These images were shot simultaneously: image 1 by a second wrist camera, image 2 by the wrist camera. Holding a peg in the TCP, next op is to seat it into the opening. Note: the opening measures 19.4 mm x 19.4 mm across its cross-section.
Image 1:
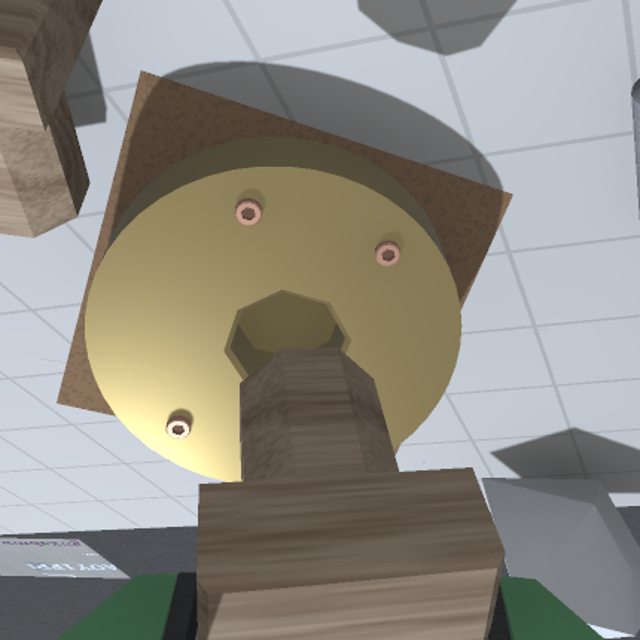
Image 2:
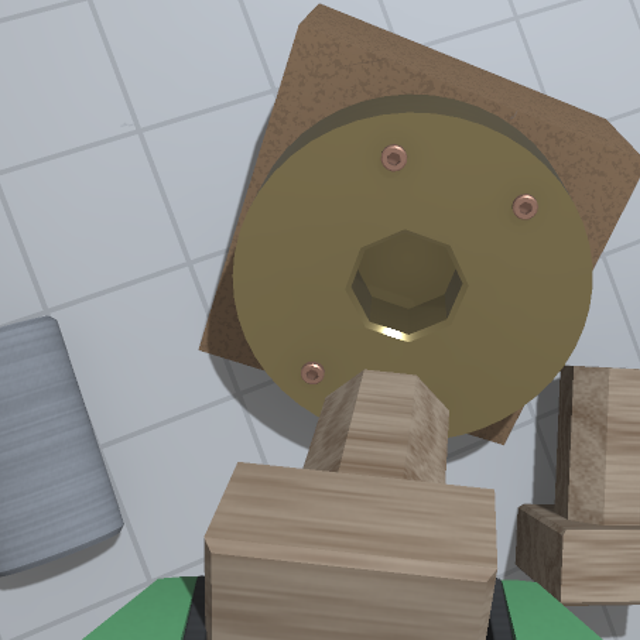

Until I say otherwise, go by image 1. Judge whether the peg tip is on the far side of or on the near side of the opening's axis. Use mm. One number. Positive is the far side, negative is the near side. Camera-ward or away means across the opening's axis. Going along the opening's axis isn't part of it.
-9.4
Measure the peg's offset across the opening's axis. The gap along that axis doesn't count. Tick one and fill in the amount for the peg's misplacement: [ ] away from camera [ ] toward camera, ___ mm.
Toward camera, 9.4 mm
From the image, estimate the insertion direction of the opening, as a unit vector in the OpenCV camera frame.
[-0.15, -0.45, 0.88]
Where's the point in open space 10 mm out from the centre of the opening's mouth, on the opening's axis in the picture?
(287, 375)
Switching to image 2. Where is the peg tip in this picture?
(385, 425)
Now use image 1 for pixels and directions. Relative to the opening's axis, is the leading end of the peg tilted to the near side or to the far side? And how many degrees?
1° to the near side
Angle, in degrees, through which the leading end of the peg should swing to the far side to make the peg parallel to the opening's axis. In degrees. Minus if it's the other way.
+1
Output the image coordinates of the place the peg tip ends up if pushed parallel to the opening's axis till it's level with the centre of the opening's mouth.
(304, 299)
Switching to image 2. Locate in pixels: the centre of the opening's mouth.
(407, 287)
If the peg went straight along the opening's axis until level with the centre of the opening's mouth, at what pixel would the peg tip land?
(389, 331)
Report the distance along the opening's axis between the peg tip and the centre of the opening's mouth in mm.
32.1 mm
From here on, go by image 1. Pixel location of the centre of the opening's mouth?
(288, 345)
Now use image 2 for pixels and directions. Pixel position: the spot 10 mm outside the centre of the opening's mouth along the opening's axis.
(406, 310)
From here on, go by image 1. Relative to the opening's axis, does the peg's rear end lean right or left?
right
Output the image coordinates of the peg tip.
(306, 403)
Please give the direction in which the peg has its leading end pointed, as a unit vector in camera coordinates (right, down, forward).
[-0.22, -0.47, 0.85]
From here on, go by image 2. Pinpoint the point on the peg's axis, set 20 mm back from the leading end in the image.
(370, 506)
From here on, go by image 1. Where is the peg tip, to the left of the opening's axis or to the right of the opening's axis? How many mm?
2.9 mm right
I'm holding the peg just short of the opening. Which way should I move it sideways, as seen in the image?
Left.
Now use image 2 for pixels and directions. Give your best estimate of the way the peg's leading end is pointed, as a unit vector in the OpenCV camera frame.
[0.03, -0.40, 0.91]
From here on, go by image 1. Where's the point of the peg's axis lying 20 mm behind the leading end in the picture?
(321, 496)
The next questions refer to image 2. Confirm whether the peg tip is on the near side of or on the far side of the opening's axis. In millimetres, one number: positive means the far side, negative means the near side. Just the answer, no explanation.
+9.4
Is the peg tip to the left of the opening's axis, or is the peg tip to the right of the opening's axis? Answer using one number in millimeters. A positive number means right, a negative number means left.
-3.1
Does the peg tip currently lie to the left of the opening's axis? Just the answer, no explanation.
yes
